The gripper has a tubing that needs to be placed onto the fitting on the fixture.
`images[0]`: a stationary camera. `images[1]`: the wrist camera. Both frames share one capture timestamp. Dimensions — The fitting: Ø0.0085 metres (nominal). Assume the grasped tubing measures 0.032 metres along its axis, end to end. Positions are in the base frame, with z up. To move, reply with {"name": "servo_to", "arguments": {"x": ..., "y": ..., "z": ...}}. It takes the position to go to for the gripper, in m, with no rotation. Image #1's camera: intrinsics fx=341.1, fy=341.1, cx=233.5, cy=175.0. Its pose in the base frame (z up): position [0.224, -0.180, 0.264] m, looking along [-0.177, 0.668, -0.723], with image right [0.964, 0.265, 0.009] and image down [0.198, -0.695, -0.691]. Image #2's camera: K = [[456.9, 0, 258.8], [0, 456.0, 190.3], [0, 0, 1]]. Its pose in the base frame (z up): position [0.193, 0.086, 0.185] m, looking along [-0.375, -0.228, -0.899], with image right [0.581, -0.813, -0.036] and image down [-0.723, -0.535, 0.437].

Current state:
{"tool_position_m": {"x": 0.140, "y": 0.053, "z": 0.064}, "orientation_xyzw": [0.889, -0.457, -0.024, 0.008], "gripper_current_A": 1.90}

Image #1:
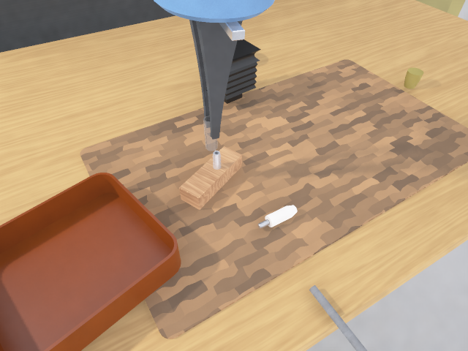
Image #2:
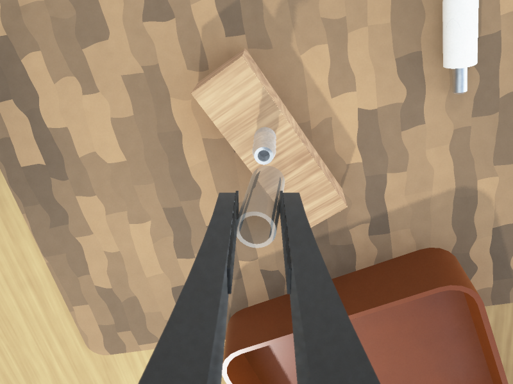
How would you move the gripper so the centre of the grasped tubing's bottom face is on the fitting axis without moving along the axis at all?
{"name": "servo_to", "arguments": {"x": 0.143, "y": 0.057, "z": 0.064}}
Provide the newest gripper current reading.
1.90 A
